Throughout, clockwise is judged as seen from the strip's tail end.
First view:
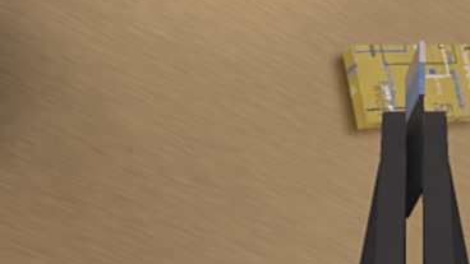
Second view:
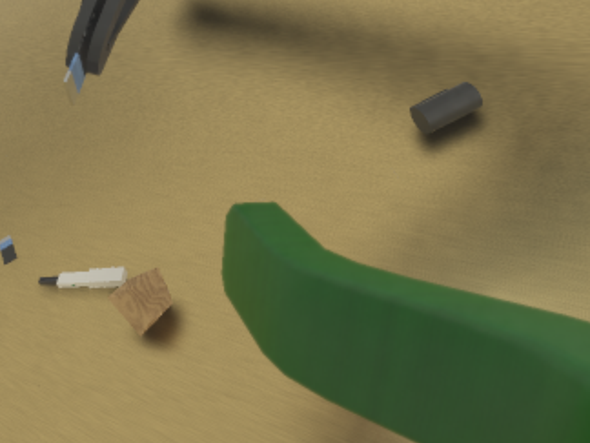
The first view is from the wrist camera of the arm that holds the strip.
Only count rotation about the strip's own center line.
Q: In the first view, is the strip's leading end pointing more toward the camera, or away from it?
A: Away
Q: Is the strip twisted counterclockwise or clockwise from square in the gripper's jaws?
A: Clockwise
